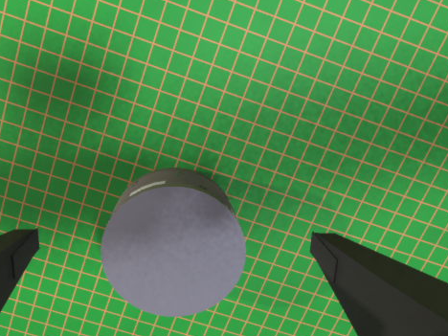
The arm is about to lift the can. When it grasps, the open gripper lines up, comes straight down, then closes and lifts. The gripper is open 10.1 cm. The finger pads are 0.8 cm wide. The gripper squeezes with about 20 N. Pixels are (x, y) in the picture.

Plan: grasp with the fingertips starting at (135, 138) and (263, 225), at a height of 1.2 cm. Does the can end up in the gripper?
No
